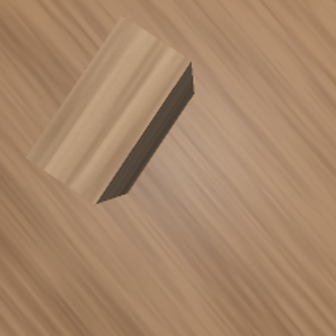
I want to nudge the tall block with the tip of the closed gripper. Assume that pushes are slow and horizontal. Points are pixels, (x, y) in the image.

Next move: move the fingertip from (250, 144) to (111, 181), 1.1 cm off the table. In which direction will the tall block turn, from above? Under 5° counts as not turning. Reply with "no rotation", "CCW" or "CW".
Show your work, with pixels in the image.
In the image, it goes mostly left.
The center of mass is at (125, 119). Projected to the push's height, it's at (134, 125).
The push's line passes below the center of mass.
Pushing left, below the center of mass, turns it clockwise.
Answer: CW
